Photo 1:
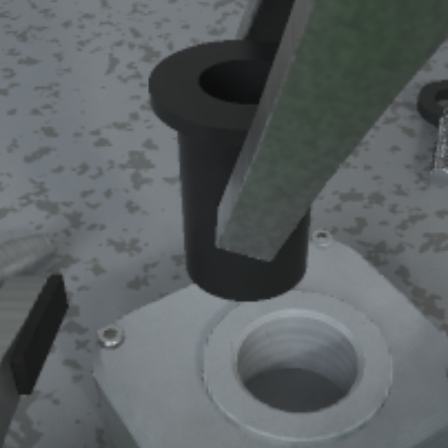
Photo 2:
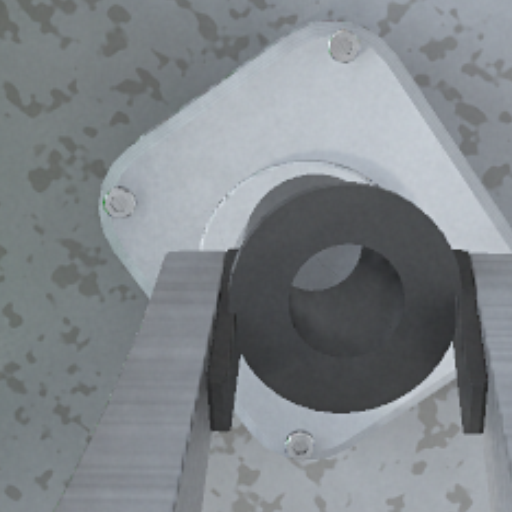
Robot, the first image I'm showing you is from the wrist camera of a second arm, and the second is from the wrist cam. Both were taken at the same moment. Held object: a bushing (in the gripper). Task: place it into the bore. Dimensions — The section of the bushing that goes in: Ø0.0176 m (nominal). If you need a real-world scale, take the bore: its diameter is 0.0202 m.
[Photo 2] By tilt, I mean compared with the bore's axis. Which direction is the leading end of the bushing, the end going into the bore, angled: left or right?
left
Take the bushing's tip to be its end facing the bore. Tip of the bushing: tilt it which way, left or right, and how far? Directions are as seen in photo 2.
5° to the right
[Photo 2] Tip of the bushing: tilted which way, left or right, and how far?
5° to the left
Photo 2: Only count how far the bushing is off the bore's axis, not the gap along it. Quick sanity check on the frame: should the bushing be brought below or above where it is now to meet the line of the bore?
Below
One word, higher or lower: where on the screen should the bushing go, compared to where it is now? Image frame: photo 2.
lower
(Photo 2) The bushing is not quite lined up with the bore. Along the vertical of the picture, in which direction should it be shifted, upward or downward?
Downward
